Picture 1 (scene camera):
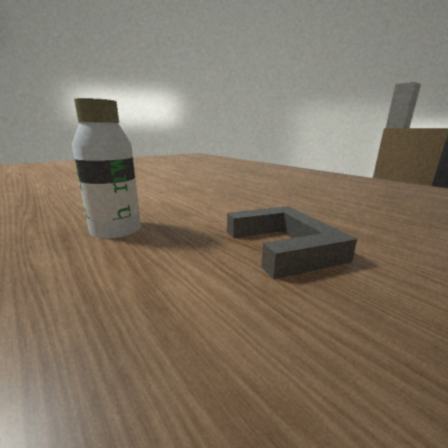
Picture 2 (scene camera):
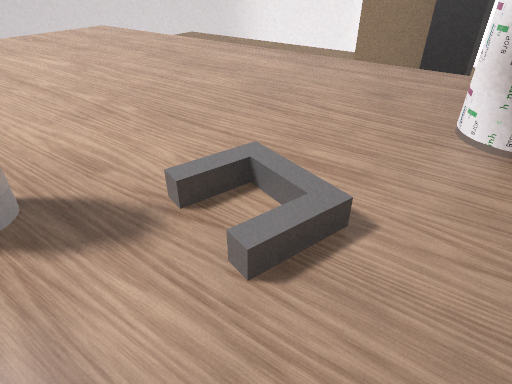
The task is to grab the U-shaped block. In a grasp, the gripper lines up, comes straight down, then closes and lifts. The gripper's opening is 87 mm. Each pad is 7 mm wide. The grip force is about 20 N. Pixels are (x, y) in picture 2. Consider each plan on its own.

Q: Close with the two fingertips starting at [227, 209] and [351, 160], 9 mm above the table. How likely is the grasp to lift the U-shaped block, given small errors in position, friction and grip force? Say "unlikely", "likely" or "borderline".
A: likely

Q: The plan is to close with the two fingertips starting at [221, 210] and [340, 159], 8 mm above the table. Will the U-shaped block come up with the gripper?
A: Yes

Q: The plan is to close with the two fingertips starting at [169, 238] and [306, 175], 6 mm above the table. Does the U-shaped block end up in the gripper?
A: Yes

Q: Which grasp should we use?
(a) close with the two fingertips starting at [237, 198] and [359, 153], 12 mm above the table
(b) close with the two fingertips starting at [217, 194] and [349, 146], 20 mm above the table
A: (a)

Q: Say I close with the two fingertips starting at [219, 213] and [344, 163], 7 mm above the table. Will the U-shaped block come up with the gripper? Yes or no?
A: Yes

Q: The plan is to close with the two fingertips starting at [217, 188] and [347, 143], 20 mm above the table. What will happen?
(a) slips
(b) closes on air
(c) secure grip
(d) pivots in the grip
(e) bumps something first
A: b

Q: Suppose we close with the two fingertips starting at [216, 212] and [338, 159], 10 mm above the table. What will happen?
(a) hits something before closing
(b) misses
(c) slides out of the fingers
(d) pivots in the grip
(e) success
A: e
